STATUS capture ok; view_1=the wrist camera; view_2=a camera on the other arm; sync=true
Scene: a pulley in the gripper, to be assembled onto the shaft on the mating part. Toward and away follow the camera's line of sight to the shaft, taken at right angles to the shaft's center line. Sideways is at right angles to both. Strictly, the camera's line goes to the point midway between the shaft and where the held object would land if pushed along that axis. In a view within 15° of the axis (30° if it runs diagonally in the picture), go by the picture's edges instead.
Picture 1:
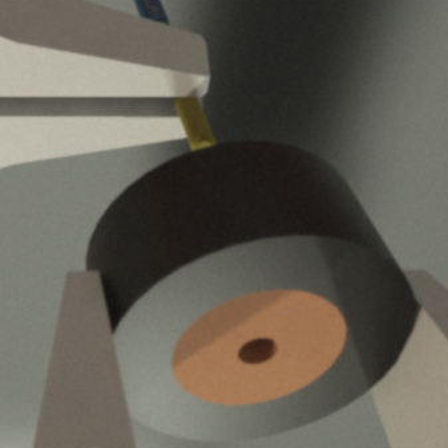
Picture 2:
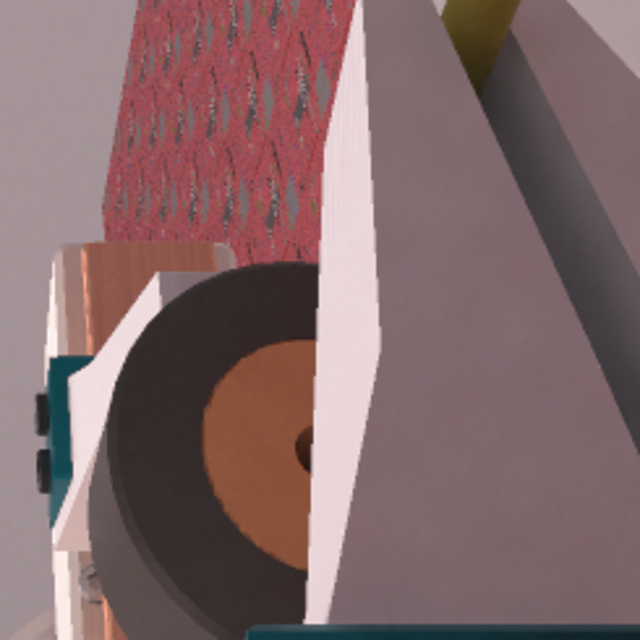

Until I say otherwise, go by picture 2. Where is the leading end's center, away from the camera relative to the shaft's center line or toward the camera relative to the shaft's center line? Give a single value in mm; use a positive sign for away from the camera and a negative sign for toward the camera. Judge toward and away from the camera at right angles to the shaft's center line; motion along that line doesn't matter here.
-3.3

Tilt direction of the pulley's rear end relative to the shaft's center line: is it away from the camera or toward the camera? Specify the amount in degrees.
Away, 1 degree
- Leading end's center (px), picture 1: (218,249)
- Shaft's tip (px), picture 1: (204,147)
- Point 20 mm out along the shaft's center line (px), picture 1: (232,220)
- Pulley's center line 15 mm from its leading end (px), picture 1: (247,324)
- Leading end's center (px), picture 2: (323,451)
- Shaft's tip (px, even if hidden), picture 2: (377,266)
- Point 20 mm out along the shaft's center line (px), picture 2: (331,380)
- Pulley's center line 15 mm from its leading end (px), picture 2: (291,510)
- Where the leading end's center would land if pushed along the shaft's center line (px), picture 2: (383,308)
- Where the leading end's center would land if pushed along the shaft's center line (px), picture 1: (182,148)

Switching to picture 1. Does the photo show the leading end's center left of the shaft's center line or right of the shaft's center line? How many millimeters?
Left, 3.4 mm

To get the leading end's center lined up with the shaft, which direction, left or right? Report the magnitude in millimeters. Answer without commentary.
Right, 3.4 mm

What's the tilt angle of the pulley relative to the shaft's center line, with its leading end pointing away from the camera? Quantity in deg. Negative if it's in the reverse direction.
-2

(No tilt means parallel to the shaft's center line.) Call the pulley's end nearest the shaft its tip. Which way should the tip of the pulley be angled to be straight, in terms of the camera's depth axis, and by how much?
Away from the camera, 2°
